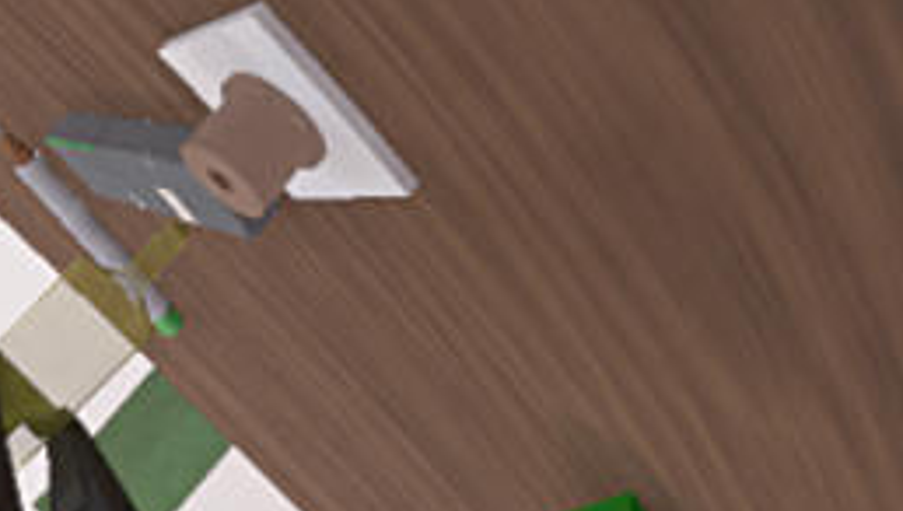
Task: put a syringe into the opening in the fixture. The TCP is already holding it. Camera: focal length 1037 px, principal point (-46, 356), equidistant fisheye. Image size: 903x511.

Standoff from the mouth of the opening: 10.9 mm
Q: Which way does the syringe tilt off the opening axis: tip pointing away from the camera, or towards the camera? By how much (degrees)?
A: 0.6 degrees towards
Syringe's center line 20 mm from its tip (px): (97, 315)
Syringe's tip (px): (181, 229)
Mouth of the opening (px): (221, 181)
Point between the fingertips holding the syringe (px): (14, 383)
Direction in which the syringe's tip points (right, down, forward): [0.70, -0.71, 0.00]
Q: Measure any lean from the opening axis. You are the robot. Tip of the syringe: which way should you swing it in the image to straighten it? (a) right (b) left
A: b
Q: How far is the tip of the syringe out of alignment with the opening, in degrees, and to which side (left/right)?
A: 2.9 degrees, right
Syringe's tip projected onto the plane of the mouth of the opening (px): (222, 181)
